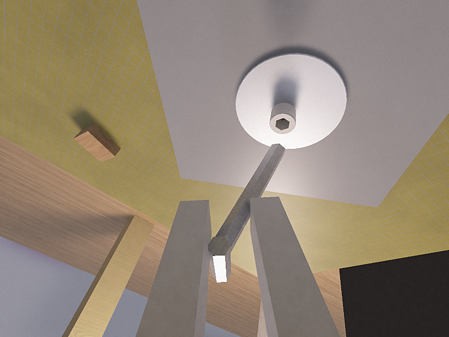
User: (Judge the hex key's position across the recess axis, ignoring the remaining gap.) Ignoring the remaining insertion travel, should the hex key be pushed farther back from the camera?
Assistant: No.
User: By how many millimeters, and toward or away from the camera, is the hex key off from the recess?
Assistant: 3.1 mm away from the camera.
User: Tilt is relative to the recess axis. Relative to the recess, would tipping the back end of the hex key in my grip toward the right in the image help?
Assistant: Yes
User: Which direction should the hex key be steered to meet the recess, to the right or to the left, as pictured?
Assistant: It should be steered to the right.
